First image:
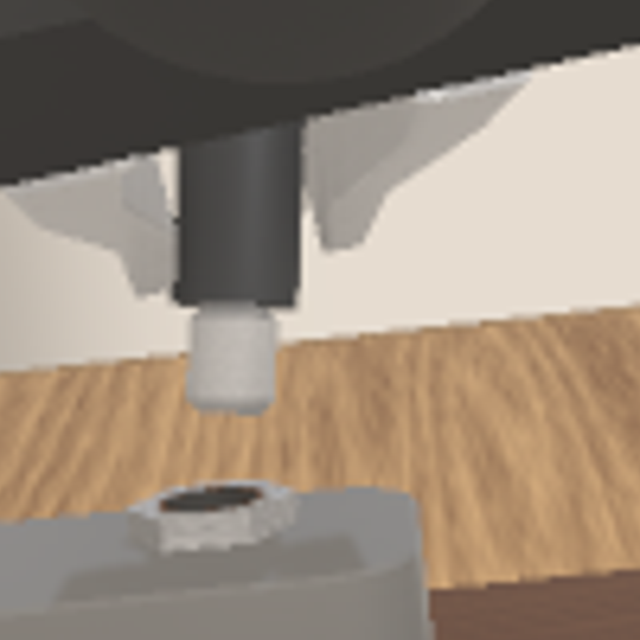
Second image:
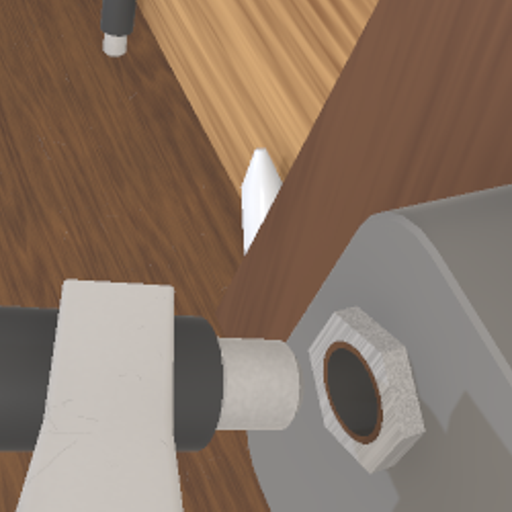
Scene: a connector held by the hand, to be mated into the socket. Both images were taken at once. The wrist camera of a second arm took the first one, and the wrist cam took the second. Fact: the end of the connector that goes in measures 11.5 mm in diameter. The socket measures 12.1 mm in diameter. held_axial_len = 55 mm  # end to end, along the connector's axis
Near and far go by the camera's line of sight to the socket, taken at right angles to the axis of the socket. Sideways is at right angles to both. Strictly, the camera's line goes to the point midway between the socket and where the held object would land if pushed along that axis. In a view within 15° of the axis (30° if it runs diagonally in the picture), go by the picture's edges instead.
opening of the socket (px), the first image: (210, 499)
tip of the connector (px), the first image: (229, 413)
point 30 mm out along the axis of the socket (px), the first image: (185, 271)
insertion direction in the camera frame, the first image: [0.09, 0.99, 0.12]
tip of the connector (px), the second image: (289, 384)
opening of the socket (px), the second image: (351, 391)
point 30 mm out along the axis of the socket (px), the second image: (159, 450)
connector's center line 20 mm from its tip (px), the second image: (153, 381)
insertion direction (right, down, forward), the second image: [0.90, -0.10, 0.43]
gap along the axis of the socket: 10.6 mm
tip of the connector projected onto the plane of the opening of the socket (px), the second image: (353, 366)
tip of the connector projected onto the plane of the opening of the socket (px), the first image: (238, 492)
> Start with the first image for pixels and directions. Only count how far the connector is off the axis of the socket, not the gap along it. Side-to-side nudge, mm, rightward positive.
-3.6 mm
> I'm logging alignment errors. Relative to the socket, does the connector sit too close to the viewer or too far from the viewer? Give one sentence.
It sits too far from the viewer.
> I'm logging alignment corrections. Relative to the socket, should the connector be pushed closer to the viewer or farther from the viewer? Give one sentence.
It should be pushed closer to the viewer.
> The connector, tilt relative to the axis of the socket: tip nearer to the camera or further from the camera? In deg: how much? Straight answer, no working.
12° nearer
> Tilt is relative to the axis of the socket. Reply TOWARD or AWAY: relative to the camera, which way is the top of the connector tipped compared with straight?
AWAY
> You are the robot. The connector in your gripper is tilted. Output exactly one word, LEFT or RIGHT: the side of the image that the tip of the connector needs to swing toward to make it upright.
RIGHT
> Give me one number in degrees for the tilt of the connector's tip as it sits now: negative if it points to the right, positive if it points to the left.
+9°
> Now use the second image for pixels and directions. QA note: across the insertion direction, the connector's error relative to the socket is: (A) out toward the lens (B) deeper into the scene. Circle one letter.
A
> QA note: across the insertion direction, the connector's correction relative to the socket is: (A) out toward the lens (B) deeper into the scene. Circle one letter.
B
